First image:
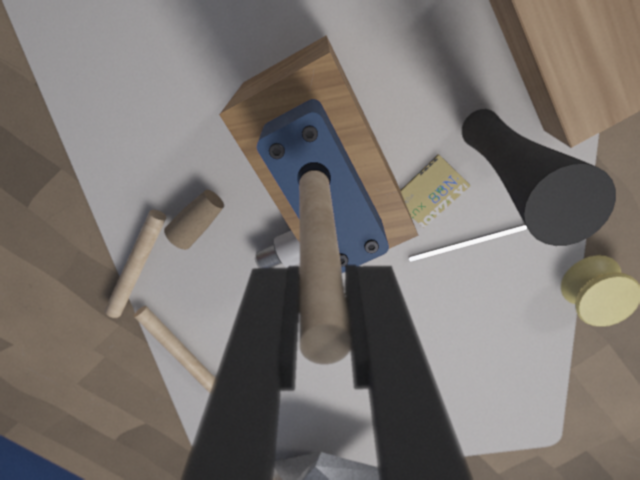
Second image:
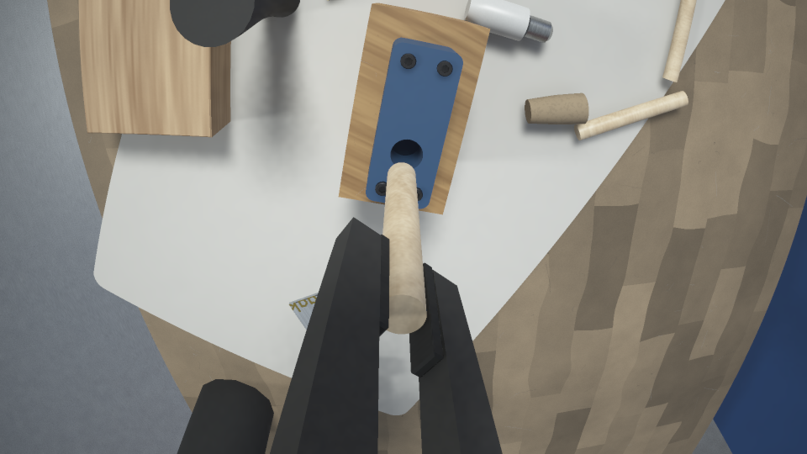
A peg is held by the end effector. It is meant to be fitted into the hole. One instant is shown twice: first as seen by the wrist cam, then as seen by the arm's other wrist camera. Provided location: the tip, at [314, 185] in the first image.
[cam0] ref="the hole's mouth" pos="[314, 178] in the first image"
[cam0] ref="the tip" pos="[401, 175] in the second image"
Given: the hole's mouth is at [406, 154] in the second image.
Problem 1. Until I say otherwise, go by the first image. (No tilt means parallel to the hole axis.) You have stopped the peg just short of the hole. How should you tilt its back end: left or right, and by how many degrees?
Left, 1.9°
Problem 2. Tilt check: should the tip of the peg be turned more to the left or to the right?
right
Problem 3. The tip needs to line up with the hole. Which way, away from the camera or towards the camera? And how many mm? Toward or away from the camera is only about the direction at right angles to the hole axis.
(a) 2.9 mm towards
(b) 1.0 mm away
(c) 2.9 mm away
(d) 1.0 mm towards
c
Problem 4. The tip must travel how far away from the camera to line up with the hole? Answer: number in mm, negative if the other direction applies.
+2.9
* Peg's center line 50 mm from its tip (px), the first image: [320, 279]
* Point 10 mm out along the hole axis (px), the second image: [407, 165]
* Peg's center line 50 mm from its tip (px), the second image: [401, 258]
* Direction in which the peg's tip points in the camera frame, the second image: [0.00, -0.45, 0.89]
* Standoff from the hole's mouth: 13.4 mm
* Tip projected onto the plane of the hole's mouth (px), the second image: [400, 161]
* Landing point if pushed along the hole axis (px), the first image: [314, 169]
